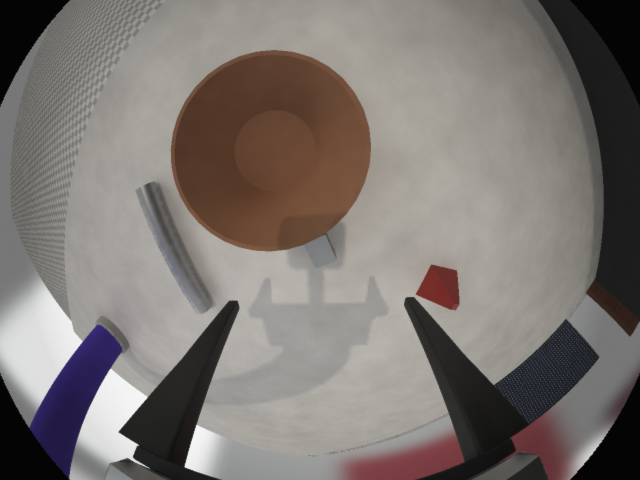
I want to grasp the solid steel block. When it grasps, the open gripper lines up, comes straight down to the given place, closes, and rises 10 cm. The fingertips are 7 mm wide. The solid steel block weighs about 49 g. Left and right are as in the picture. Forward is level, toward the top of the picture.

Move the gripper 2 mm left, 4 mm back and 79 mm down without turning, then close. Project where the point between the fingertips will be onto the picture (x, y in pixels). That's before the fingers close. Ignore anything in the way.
(318, 248)

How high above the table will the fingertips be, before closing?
7 mm

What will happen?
It's held firmly, and lifts cleanly.
